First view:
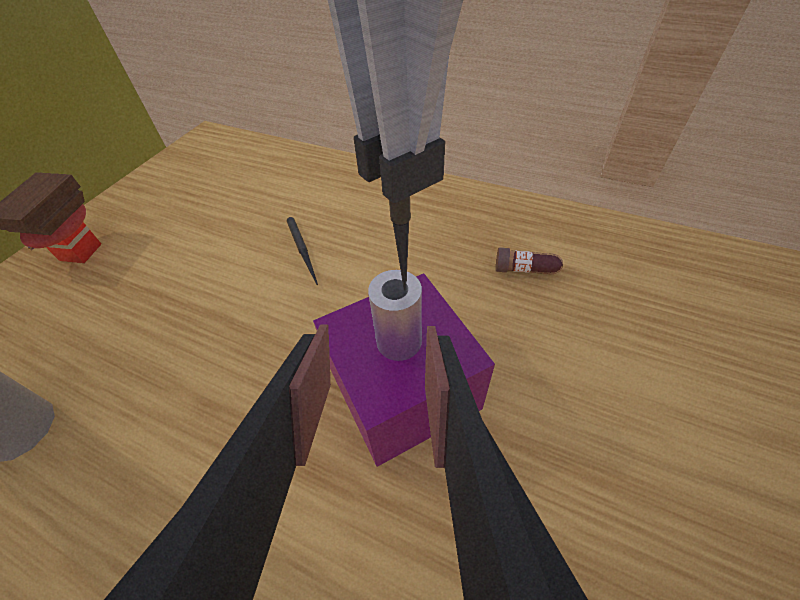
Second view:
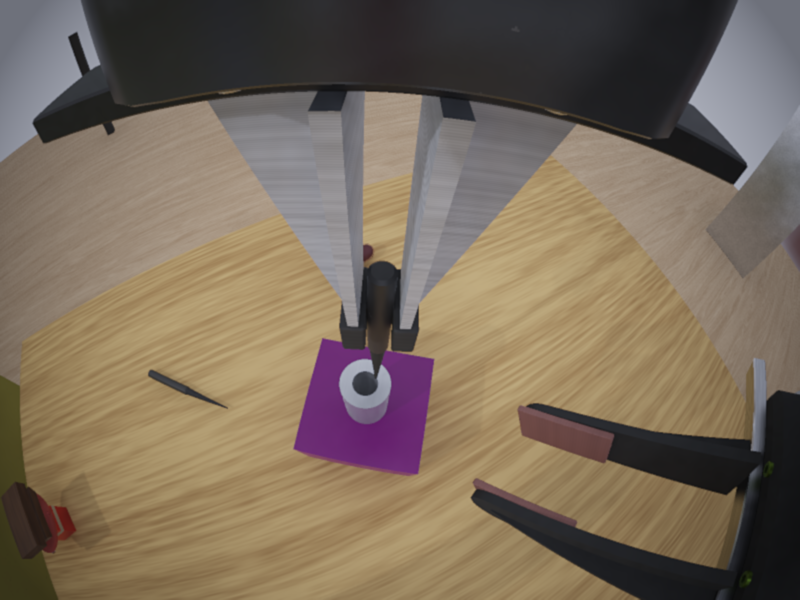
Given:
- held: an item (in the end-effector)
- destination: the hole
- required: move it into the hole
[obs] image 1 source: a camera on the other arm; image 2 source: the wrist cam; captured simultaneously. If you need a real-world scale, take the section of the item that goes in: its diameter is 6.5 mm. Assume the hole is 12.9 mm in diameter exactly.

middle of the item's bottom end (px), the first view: (405, 289)
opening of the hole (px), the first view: (394, 289)
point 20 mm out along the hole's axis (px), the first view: (392, 259)
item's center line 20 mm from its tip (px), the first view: (403, 259)
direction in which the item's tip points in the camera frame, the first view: [0.06, 0.62, 0.78]
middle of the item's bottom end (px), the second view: (375, 377)
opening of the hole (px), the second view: (365, 383)
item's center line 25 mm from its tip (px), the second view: (376, 360)
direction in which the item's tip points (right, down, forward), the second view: [-0.08, 0.50, 0.86]
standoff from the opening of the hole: 3 mm
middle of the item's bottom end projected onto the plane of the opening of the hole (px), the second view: (375, 379)
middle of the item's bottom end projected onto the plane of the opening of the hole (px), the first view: (405, 293)
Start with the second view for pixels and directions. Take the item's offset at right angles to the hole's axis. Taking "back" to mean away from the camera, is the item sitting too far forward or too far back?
too far back
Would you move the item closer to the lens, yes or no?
Yes
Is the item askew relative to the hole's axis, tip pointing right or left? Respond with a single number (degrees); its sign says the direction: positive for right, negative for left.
0
